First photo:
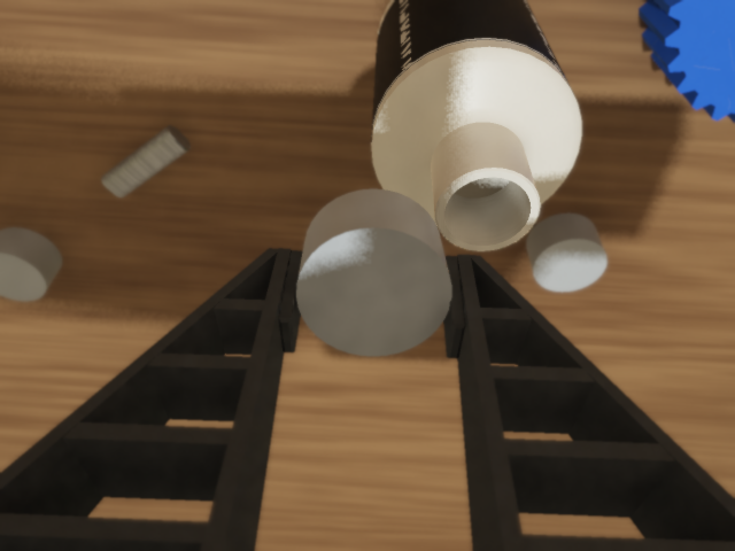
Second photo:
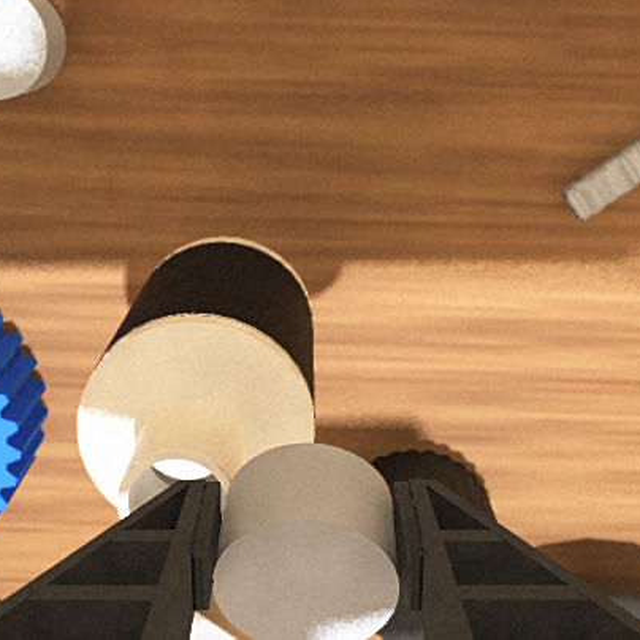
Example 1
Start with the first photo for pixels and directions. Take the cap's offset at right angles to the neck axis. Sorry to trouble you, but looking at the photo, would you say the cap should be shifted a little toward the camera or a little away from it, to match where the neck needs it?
toward
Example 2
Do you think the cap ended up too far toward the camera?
No
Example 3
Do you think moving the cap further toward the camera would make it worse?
No
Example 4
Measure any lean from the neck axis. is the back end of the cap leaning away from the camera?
no
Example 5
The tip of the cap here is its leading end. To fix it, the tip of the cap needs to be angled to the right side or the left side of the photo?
It needs to be angled to the right side.
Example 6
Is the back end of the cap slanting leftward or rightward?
It slants rightward.
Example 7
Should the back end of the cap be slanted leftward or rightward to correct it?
It should be slanted leftward.
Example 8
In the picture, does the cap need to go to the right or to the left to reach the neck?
It needs to go to the right.
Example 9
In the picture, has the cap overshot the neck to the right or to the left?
It has overshot to the left.
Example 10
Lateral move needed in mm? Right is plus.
18.7 mm
